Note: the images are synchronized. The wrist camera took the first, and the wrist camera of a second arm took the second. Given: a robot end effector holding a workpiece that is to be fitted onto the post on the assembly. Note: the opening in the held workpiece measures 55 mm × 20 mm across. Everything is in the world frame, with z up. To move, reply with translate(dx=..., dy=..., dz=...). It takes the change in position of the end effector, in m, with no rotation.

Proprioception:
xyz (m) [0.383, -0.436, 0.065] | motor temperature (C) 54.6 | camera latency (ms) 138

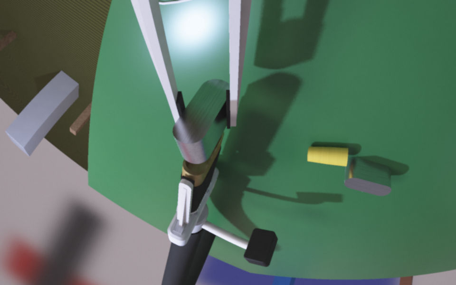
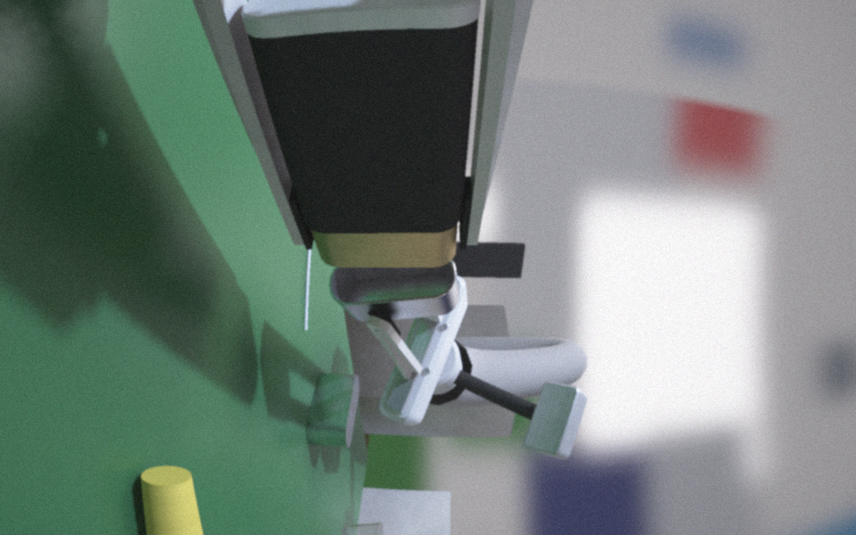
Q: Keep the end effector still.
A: translate(dx=0.000, dy=0.000, dz=0.000)
